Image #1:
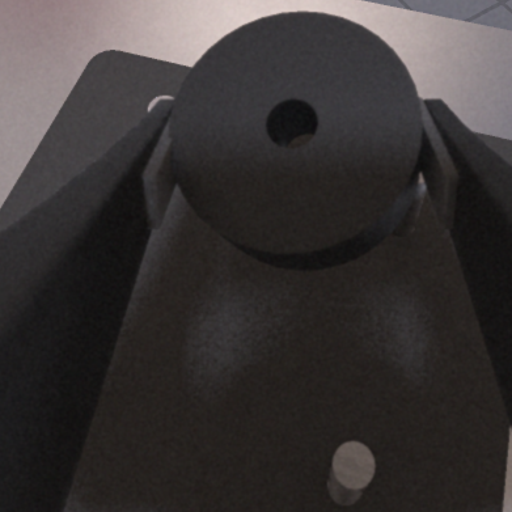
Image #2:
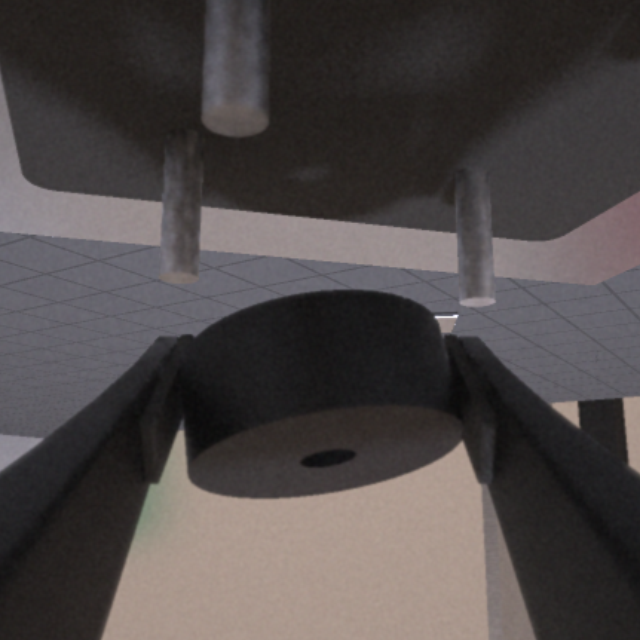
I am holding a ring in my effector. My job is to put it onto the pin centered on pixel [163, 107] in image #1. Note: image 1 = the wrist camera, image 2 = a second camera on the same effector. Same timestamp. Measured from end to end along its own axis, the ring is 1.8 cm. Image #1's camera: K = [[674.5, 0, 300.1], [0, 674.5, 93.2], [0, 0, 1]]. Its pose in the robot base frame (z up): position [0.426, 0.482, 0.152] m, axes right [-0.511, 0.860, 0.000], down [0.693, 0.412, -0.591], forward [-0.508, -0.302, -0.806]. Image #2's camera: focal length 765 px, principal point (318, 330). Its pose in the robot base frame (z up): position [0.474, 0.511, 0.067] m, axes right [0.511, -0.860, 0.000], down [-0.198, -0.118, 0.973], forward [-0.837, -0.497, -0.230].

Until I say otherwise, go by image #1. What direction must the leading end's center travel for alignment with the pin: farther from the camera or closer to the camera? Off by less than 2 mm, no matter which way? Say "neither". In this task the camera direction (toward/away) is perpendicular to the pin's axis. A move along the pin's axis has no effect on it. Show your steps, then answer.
Image #1: leading end at (307, 156), pin at (163, 107)
Image #2: leading end at (310, 354), pin at (477, 302)
Let g be the gap along the axis, d the offset away from image #1's camera, and s the offset to the right in image #1
s ≈ 27.6 mm
In image #1 it looks -16.1 mm out along the axis: 0.6 g + 0.79 d - 0.12 s = -16.1
In image #2 it looks 7.1 mm out along the axis: 0.97 g + 0.26 d - 0.01 s = 7.1
Solving: g = 15.0 mm, d = -27.6 mm
Answer: Farther

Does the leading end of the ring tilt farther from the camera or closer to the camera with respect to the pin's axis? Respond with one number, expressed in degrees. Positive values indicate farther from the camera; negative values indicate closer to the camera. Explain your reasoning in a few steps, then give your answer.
Leading end at (307, 156)
10 mm back along its center line: (299, 138)
If it were straight, that would be at (307, 126)
The difference has a component of 9.1 px closer to the camera
At about 4.8 px/mm, that's 9.1 / 4.8 = 1.9 mm
Its rear end leans asin(1.9 / 10) = 11° that way, so its leading end points farther from the camera
Answer: 11
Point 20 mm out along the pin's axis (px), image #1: (147, 51)
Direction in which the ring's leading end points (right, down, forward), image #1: [0.15, 0.39, 0.91]
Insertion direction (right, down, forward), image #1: [0.00, 0.59, 0.81]
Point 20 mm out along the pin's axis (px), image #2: (482, 404)
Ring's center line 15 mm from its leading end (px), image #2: (325, 442)
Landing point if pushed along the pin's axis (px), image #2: (311, 268)
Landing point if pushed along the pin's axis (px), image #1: (306, 193)
